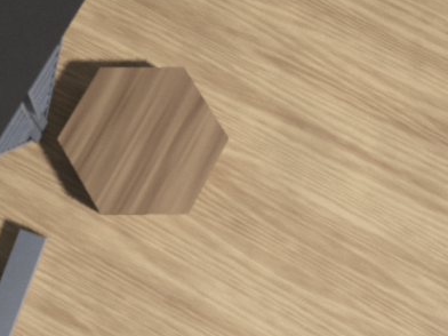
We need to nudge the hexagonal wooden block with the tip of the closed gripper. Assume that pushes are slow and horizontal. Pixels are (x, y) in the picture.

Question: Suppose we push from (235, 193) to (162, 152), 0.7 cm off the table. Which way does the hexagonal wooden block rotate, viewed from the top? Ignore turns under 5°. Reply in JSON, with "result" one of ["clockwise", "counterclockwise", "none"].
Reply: {"result": "none"}
